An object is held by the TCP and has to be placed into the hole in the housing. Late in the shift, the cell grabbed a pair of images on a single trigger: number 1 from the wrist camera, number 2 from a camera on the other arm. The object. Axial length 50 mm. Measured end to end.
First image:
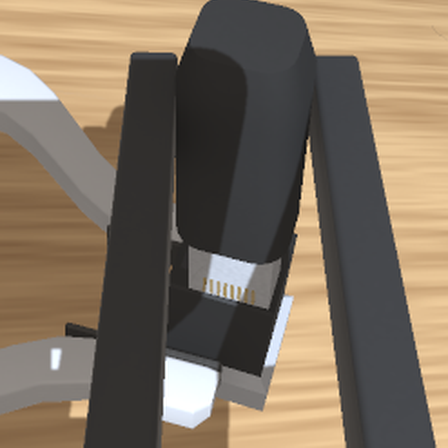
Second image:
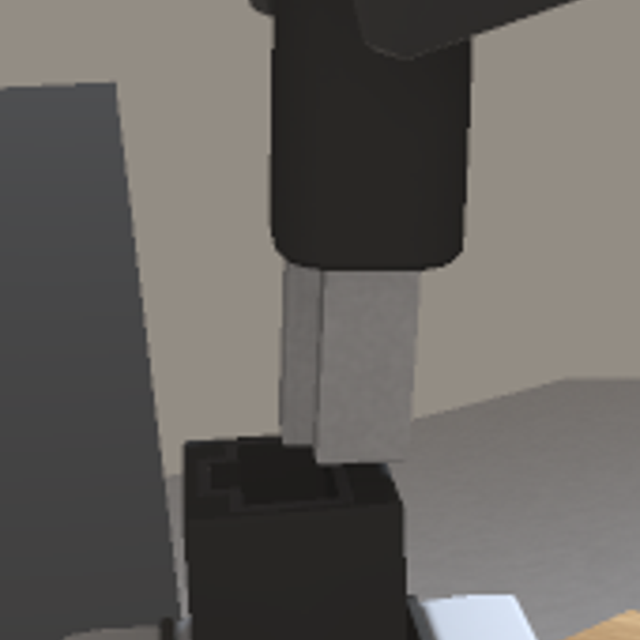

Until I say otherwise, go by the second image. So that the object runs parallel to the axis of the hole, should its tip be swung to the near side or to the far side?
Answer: Near side
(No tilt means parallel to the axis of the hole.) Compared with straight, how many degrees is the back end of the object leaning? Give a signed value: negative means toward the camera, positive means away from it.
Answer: -3°
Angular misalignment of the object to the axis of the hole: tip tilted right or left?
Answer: Left
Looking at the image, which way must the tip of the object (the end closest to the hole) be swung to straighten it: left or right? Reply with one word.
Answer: right
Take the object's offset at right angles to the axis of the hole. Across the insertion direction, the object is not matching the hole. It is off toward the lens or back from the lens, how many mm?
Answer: Back from the lens, 2 mm.
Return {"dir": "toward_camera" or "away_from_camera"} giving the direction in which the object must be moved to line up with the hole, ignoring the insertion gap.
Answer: {"dir": "toward_camera"}
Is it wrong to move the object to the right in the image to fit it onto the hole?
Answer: Yes
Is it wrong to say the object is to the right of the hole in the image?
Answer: No
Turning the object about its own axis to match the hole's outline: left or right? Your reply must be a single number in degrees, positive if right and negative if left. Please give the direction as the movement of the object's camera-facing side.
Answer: 0
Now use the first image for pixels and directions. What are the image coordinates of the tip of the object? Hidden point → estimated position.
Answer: (234, 279)
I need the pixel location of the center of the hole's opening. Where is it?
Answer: (233, 257)
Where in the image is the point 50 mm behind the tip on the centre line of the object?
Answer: (248, 35)
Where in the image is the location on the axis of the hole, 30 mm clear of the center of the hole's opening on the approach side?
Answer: (257, 116)
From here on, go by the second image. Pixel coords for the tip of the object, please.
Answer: (352, 432)
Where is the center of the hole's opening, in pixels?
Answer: (285, 470)
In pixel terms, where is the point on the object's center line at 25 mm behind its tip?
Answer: (367, 106)
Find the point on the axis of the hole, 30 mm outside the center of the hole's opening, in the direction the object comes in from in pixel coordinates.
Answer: (261, 71)
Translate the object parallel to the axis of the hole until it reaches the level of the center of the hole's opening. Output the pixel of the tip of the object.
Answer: (353, 457)
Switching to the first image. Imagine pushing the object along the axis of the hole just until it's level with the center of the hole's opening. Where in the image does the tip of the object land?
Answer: (233, 288)
